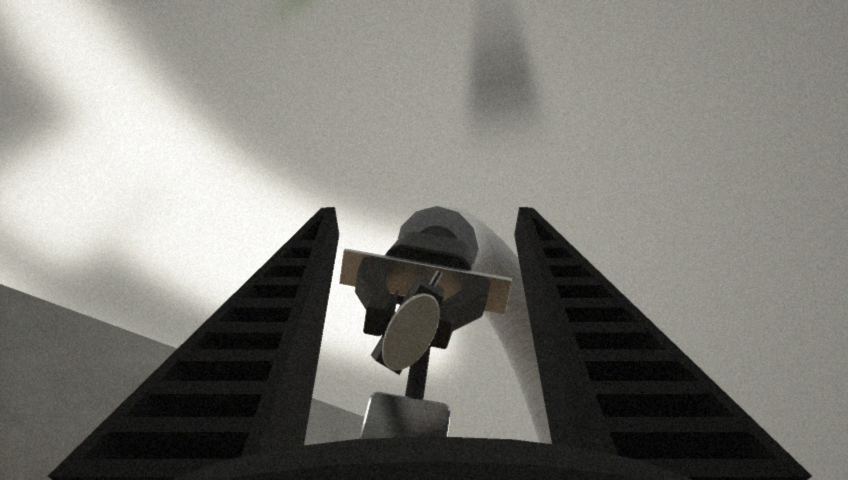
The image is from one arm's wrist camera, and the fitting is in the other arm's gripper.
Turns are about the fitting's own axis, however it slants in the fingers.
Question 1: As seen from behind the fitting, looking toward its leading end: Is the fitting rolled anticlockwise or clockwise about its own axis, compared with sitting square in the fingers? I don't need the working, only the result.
anticlockwise
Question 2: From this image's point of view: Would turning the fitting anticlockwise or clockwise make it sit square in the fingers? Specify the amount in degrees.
anticlockwise, 20 deg
